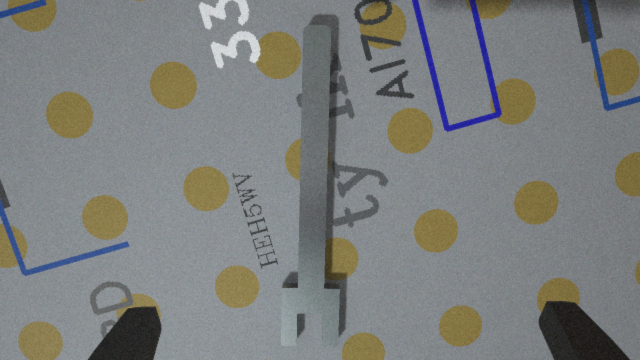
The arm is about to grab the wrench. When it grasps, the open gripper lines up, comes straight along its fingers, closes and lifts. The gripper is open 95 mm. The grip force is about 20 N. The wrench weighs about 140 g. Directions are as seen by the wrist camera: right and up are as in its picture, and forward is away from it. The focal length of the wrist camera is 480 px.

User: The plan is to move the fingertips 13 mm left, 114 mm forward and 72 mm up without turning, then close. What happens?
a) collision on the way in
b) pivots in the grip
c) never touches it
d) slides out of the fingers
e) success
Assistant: e

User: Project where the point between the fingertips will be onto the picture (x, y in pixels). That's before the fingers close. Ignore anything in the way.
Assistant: (309, 98)

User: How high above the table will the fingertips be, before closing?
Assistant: 5 mm

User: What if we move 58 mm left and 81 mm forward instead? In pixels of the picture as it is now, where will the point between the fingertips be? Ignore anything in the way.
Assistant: (200, 259)

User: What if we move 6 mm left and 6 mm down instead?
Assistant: (328, 335)

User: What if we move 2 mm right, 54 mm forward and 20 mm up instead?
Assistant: (348, 215)

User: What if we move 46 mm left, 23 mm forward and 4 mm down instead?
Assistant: (190, 305)
